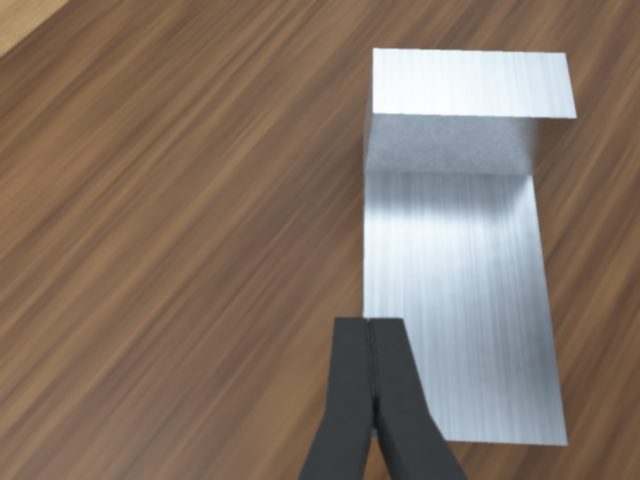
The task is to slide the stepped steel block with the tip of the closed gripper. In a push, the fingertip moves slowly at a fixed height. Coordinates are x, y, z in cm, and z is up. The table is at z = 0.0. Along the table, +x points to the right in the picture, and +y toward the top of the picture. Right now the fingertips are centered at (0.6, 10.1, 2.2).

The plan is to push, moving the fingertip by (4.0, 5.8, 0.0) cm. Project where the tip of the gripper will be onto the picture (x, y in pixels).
(497, 134)

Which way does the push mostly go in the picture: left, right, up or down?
up

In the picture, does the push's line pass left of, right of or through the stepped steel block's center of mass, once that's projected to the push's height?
Through it

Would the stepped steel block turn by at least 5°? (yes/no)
no
